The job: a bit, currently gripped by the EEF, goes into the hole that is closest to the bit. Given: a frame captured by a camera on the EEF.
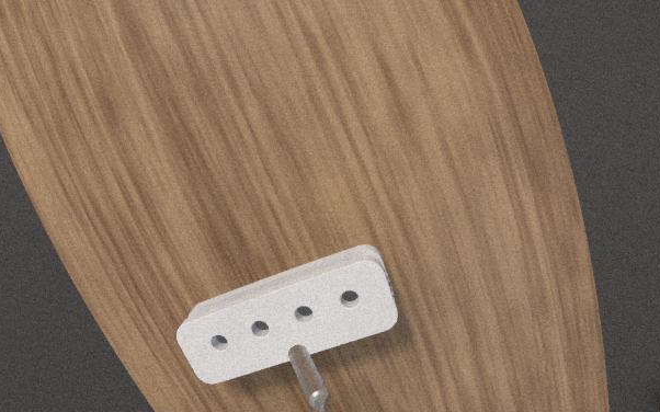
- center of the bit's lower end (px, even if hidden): (297, 352)
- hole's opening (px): (303, 315)
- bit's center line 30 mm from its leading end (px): (321, 402)
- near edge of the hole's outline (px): (305, 306)
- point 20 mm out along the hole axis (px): (298, 337)
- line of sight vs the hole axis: 25 deg
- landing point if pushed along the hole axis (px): (303, 322)
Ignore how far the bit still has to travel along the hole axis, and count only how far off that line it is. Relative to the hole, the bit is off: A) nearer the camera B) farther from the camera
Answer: B
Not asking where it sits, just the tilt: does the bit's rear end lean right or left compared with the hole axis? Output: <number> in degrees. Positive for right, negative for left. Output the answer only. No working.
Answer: +21
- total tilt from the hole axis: 21 deg
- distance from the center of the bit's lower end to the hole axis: 3.4 mm
